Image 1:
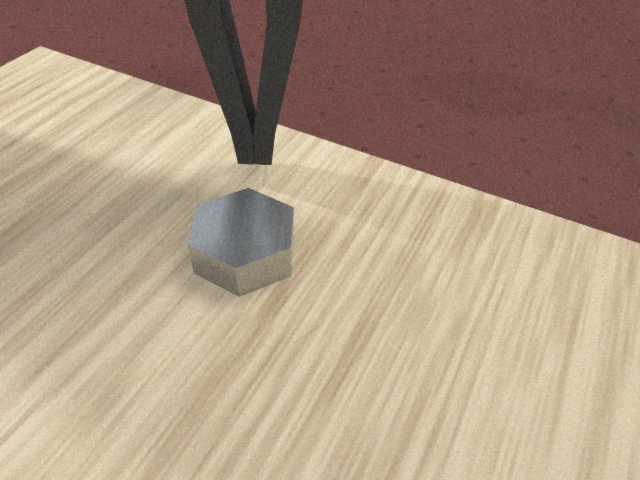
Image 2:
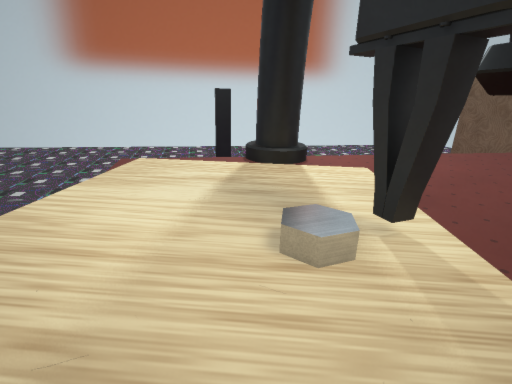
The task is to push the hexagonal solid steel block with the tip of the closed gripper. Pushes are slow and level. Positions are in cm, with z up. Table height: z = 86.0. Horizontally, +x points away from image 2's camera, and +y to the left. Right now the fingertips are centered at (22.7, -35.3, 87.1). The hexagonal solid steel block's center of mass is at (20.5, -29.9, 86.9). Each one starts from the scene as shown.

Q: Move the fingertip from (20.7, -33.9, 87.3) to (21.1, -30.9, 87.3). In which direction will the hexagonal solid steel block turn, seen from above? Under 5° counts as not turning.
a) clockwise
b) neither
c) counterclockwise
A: c

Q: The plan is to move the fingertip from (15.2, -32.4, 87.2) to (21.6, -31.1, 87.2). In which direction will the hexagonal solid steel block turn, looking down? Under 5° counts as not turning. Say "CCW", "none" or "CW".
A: CCW

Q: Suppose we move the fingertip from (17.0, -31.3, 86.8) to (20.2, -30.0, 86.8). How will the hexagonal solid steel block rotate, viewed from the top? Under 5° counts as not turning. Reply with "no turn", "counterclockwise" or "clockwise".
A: no turn

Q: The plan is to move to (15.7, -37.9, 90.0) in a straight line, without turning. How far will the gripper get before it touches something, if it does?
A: All the way

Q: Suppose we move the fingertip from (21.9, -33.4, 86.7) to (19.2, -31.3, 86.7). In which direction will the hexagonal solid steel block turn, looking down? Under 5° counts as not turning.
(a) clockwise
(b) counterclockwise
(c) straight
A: a

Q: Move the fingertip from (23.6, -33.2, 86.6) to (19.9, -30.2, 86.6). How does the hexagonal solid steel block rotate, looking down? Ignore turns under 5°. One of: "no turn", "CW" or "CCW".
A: CW

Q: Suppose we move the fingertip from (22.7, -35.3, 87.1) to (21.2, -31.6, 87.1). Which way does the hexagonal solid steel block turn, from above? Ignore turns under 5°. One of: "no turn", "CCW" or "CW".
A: no turn

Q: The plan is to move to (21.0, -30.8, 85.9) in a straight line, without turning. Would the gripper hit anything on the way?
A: Yes

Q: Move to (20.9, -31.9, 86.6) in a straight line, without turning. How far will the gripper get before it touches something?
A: About 2.7 cm

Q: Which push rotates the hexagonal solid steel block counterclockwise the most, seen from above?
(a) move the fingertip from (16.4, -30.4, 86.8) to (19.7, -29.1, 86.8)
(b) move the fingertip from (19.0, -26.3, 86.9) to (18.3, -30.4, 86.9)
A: (b)

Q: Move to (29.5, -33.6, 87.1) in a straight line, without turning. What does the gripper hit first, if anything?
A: Nothing
